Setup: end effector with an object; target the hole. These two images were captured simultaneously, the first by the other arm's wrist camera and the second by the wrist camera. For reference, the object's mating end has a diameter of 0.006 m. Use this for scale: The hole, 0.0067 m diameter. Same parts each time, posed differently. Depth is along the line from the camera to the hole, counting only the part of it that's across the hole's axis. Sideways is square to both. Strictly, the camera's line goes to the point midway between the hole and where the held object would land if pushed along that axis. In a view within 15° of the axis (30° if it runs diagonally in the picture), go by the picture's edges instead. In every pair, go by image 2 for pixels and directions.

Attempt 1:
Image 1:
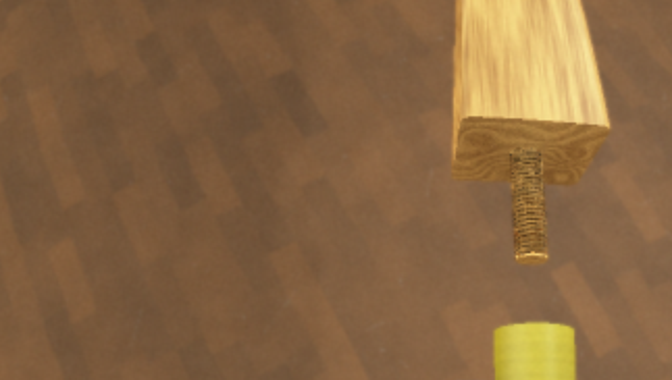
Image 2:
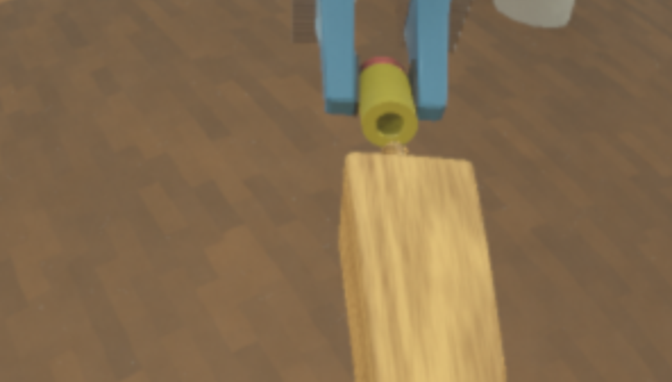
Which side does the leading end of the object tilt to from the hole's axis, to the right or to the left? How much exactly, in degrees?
0°
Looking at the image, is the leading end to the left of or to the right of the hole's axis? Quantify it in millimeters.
0 mm
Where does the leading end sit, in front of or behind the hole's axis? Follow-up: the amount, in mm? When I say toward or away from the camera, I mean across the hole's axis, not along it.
0 mm
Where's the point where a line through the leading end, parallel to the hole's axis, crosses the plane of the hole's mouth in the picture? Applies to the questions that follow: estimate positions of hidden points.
(389, 125)
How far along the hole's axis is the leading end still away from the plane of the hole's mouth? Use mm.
12 mm

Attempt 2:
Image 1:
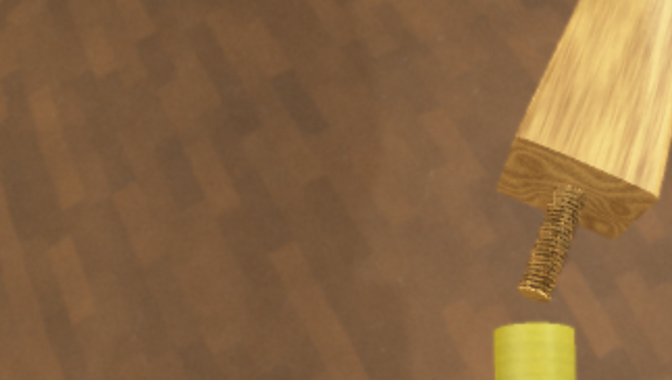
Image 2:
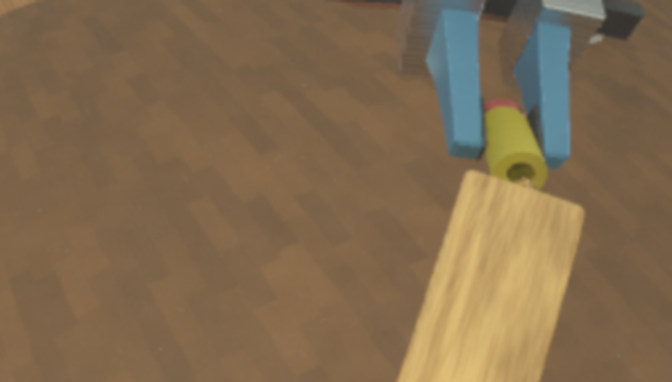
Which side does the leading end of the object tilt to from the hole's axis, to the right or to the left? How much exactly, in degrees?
17° right
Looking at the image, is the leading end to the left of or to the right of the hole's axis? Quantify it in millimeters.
0 mm
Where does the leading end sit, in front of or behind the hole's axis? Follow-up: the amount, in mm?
0 mm
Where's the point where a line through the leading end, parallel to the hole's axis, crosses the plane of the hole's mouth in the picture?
(519, 174)
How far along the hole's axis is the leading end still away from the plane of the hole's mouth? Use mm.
6 mm
